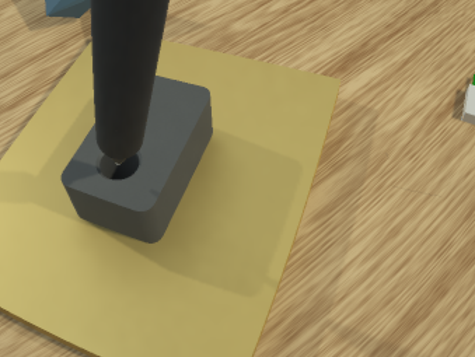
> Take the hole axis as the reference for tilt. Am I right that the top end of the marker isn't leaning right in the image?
No
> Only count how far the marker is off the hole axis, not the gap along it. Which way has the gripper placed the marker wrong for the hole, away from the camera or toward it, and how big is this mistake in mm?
Toward the camera, 6.0 mm.
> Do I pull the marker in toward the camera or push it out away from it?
Push it out away from the camera, 6.0 mm.
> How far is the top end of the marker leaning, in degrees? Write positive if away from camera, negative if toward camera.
-20.5°
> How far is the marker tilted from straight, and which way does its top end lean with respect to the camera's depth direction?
20.5 degrees, top end toward the camera
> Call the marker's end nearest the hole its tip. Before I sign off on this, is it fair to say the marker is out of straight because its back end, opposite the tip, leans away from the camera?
No
